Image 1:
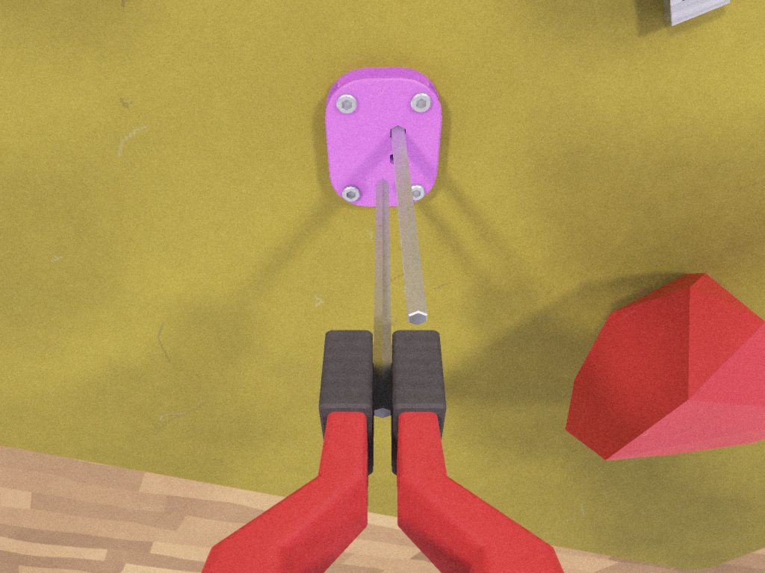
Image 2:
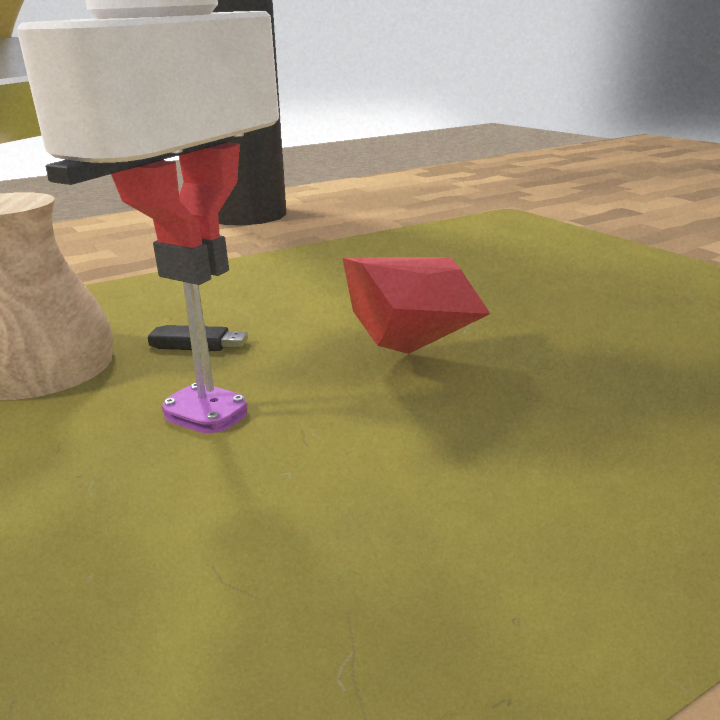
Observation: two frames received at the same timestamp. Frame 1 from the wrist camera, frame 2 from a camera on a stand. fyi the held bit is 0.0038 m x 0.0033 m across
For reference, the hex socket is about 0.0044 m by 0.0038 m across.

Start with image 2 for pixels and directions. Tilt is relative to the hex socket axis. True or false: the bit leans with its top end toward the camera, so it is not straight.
True
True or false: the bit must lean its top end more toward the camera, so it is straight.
False
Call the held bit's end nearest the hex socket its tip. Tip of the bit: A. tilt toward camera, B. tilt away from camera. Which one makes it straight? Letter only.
A
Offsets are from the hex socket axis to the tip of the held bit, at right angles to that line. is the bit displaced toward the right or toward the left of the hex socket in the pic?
toward the left
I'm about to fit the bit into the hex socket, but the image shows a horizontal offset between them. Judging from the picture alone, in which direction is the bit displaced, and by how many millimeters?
Left, 1.2 mm.
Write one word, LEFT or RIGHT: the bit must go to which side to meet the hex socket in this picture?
RIGHT
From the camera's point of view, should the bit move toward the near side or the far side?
Toward the far side.
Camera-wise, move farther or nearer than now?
Farther
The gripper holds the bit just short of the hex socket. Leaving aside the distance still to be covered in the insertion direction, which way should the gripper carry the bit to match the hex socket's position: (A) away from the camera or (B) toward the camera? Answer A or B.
A
